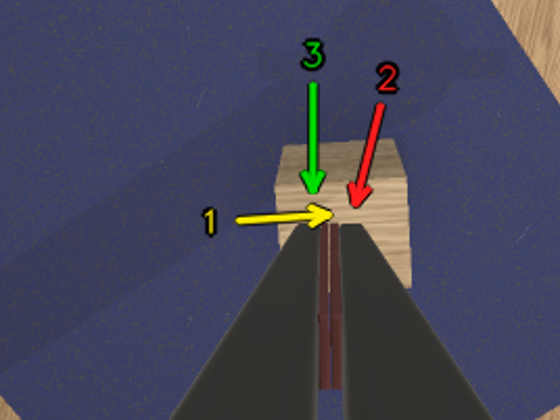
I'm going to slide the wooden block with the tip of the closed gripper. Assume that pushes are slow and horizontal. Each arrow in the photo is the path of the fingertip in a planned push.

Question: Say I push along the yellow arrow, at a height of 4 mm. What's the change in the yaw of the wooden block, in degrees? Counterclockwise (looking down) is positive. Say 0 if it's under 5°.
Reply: 22
